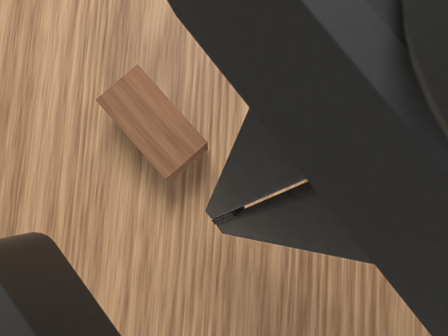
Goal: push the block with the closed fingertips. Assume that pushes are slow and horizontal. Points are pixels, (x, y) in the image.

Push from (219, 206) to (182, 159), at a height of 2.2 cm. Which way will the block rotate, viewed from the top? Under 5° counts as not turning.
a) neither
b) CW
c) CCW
a

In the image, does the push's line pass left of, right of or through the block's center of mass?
Through it

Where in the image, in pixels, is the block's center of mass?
(156, 126)
